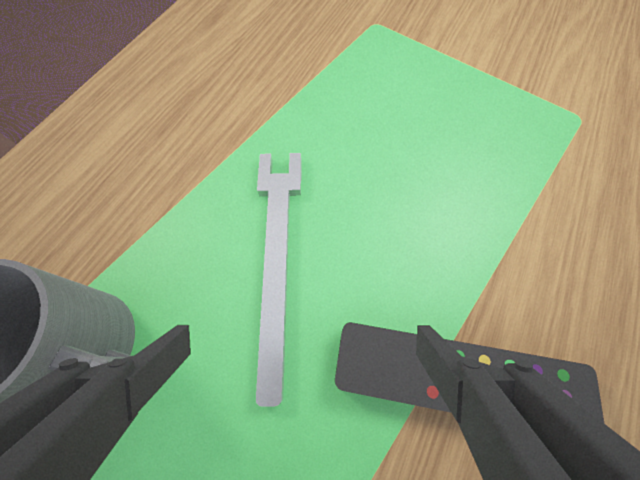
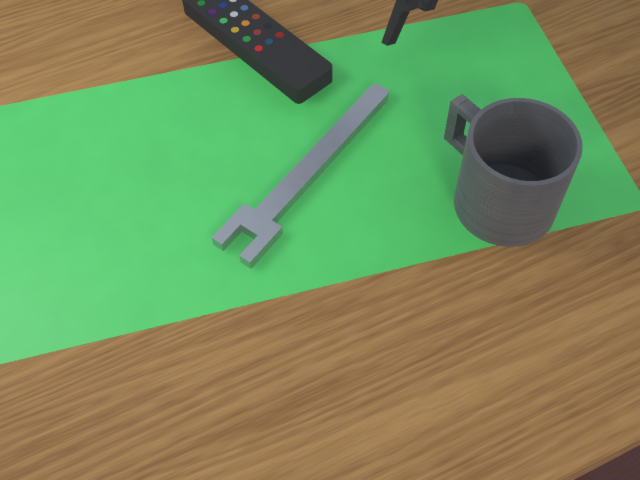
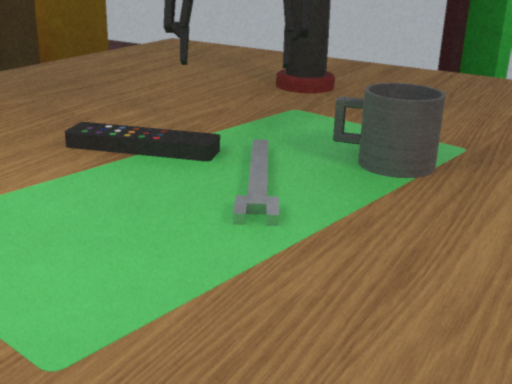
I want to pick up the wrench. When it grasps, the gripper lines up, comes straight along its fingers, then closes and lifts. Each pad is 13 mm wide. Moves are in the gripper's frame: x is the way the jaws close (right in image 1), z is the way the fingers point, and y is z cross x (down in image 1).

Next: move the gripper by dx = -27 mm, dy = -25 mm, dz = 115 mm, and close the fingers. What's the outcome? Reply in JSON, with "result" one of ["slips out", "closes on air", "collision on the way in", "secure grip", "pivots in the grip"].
{"result": "secure grip"}

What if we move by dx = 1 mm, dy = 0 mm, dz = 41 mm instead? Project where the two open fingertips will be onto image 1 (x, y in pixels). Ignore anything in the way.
[224, 306] and [395, 306]

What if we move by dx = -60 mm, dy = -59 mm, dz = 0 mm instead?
[32, 199] and [267, 197]

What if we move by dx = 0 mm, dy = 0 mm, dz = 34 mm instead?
[218, 310] and [397, 310]

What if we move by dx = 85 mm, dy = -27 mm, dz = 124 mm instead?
[359, 239] and [478, 239]
